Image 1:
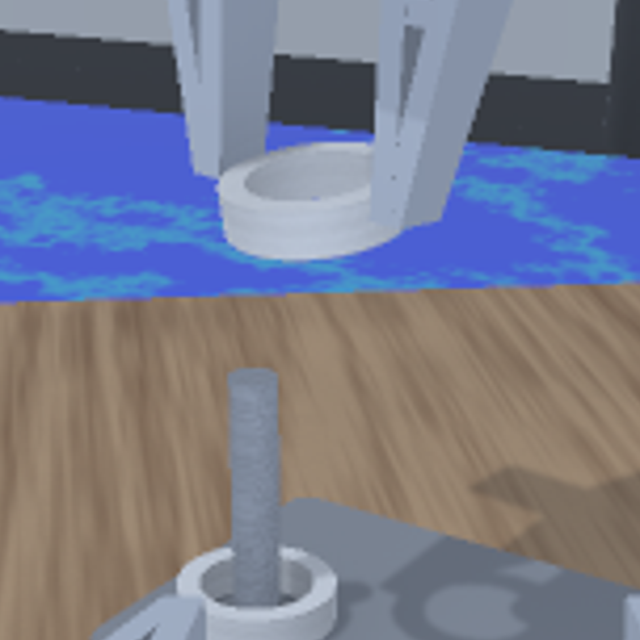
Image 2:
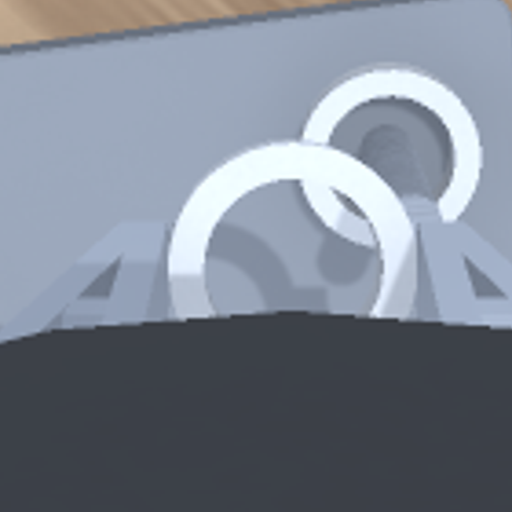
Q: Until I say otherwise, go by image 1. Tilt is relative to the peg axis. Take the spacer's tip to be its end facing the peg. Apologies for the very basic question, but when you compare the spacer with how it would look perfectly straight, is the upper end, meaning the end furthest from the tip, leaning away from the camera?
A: No

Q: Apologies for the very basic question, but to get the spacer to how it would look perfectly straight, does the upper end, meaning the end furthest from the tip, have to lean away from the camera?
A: Yes

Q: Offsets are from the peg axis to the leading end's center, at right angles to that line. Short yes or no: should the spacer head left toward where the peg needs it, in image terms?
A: Yes

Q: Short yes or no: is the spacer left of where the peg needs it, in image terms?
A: No

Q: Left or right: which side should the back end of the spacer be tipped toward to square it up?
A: Right

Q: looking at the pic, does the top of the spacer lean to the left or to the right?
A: left

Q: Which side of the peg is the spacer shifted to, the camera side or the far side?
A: The camera side, 10.8 mm.

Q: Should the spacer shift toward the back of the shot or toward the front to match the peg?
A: Toward the back

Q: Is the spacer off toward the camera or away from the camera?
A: toward the camera
